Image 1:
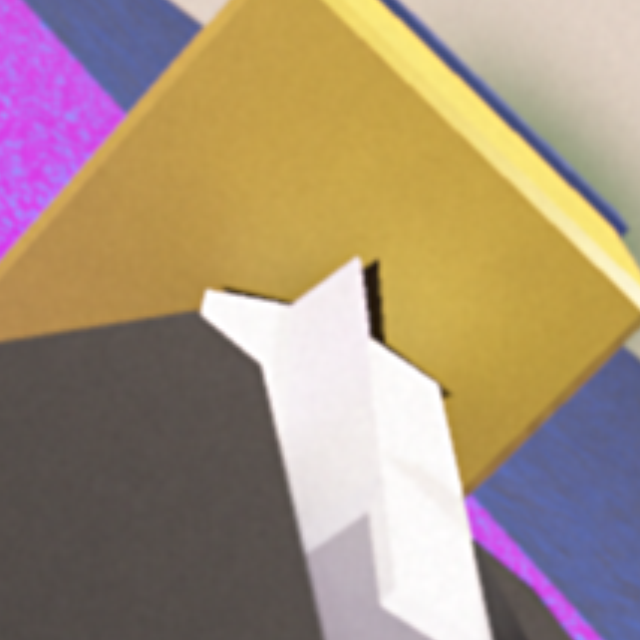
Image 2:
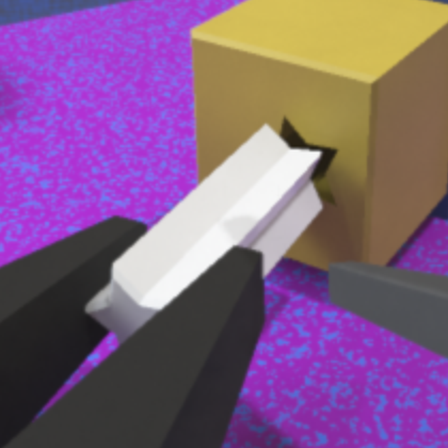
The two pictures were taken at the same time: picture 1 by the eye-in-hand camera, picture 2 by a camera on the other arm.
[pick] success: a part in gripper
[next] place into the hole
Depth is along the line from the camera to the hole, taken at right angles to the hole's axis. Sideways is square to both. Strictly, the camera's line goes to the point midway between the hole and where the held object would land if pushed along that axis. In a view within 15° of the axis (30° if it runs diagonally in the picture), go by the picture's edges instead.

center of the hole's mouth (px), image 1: (321, 377)
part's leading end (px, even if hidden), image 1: (307, 371)
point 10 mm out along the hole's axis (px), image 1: (315, 400)
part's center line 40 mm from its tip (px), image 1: (306, 514)
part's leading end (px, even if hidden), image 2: (285, 169)
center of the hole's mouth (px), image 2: (298, 166)
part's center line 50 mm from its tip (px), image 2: (175, 283)
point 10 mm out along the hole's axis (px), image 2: (277, 184)
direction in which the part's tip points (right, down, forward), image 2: [0.37, -0.42, 0.83]
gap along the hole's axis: 3.3 mm
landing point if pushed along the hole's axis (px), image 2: (292, 163)
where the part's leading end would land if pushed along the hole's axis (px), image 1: (309, 363)
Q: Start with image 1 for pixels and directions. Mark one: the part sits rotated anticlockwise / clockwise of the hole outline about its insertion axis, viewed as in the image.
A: anticlockwise
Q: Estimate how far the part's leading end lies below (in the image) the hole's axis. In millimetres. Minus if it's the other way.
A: -1.4
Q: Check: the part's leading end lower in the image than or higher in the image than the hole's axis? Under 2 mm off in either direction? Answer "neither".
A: neither
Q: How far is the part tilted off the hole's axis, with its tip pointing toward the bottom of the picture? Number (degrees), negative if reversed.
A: -4
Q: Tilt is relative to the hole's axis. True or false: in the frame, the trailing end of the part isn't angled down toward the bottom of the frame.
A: False
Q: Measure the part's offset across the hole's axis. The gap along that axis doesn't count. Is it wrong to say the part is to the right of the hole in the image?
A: Yes
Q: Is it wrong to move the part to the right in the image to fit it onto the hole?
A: No
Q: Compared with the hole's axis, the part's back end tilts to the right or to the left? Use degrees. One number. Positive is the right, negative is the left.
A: 4
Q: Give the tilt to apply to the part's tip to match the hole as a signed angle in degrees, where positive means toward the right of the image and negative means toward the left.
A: +4°
